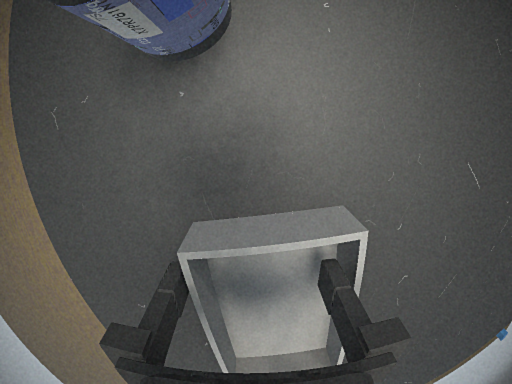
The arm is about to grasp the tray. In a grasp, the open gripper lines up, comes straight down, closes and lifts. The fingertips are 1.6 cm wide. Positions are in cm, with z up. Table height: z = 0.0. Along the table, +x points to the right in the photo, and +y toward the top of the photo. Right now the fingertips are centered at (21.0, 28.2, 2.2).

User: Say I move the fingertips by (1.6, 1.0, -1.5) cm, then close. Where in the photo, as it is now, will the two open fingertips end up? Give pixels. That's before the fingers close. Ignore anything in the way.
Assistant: (217, 247) and (339, 243)

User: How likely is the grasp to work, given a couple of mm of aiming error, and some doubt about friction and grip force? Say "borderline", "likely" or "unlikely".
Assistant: unlikely
